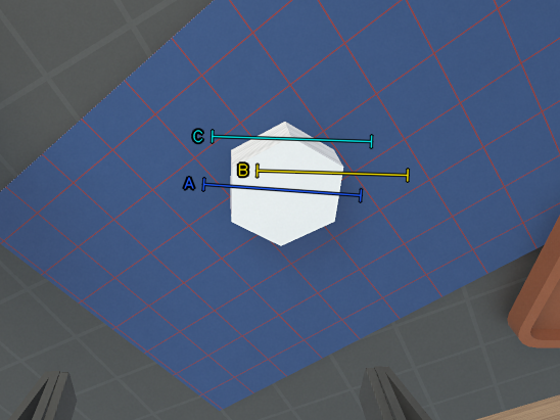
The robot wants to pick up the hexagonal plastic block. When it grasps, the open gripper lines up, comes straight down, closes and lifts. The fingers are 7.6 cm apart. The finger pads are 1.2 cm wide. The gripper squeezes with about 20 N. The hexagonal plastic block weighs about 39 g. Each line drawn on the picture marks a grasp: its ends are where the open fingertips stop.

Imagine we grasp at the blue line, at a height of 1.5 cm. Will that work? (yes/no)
yes
